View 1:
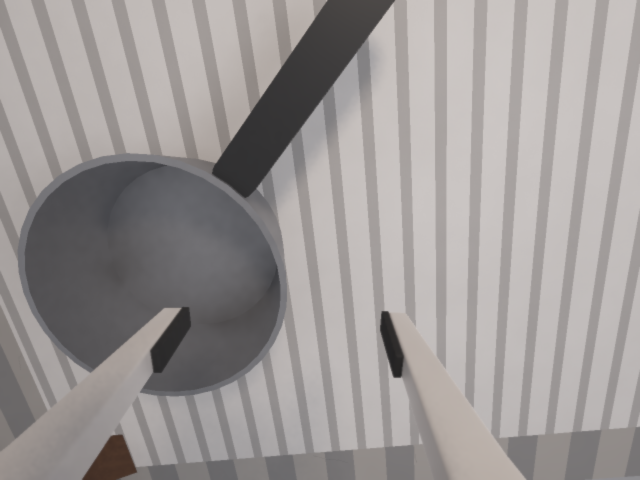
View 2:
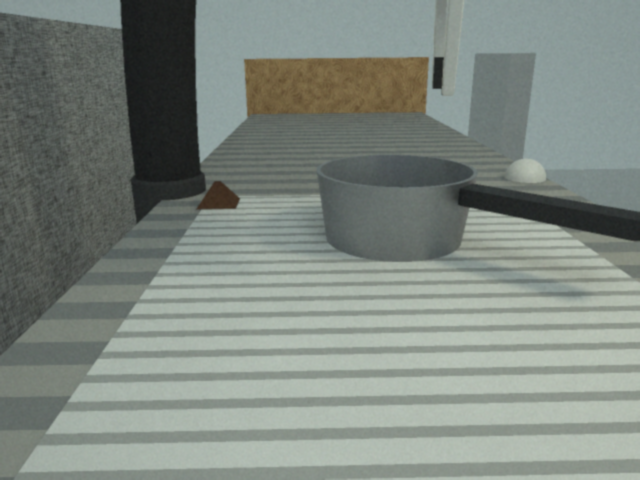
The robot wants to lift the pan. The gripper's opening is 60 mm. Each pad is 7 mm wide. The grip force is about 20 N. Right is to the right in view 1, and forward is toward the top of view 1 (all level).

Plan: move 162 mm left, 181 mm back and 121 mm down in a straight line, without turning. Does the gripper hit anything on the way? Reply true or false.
false
